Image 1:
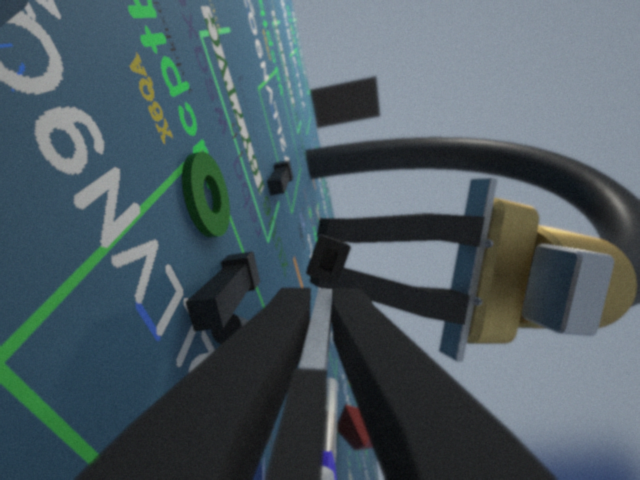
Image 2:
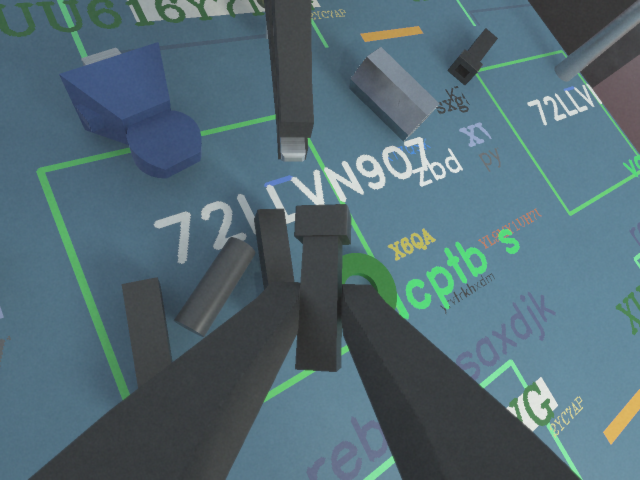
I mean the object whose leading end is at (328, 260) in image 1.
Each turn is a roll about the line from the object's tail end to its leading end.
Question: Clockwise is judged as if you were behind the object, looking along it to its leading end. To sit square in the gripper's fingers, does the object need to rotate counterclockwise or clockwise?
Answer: clockwise

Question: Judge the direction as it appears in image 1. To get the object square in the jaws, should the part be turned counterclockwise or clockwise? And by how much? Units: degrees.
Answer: counterclockwise, 11°
